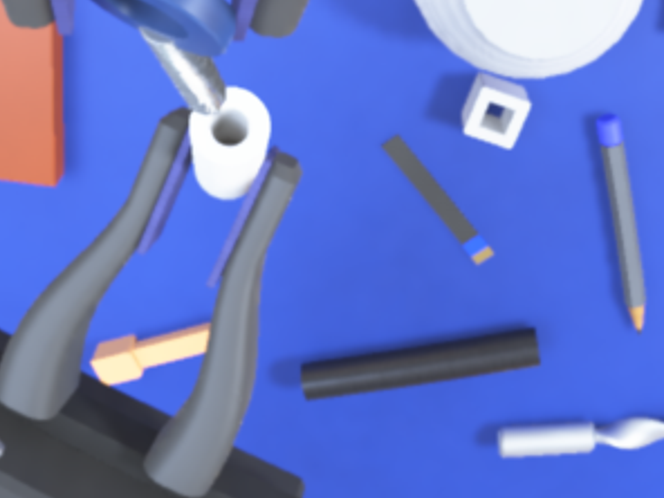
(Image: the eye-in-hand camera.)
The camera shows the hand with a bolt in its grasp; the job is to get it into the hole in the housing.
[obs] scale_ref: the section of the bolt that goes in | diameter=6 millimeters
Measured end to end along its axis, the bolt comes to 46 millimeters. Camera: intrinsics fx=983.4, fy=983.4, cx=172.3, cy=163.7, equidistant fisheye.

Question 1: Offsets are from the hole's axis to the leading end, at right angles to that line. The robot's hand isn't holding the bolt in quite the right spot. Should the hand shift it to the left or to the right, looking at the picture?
It should shift it to the right.

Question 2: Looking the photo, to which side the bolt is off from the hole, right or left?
Left

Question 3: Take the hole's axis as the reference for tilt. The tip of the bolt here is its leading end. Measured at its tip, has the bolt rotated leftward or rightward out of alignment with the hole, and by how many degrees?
Rightward, 8.0°
